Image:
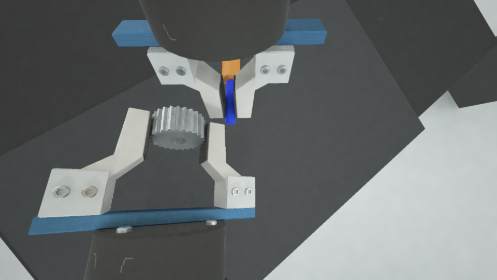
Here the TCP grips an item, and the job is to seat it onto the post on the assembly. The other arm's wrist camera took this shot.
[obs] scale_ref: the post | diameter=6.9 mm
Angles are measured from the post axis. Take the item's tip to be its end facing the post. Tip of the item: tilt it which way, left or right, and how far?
3° to the right

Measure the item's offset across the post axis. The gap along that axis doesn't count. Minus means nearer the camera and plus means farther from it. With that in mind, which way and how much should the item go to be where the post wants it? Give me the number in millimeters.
+5.9 mm

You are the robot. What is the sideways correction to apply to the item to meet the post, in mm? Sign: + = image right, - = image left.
+30.9 mm

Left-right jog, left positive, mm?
-30.9 mm

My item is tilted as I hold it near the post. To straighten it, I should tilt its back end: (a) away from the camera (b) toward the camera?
a
